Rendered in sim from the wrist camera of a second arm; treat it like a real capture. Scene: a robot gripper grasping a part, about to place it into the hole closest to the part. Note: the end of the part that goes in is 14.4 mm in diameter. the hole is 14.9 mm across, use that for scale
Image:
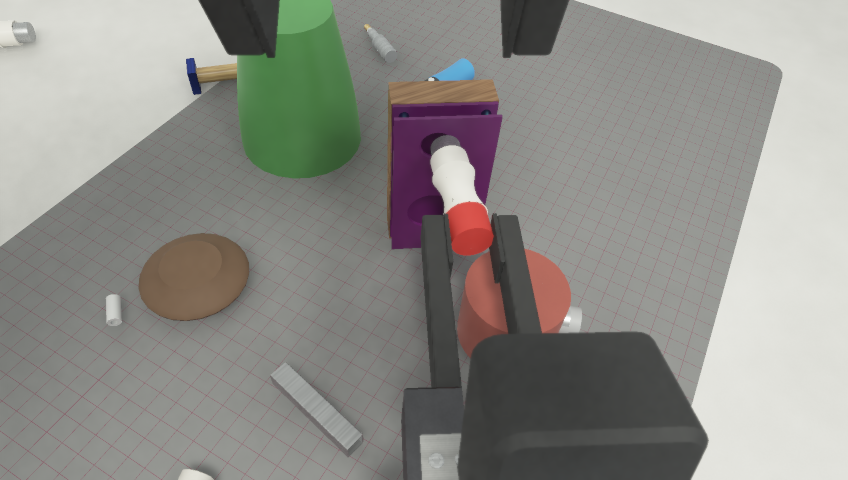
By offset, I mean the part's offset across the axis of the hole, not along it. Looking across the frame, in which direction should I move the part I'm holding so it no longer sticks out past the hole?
To the left.

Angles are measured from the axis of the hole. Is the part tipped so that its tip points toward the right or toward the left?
Its tip points toward the left.

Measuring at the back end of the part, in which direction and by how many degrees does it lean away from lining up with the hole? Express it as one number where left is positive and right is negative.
-3°
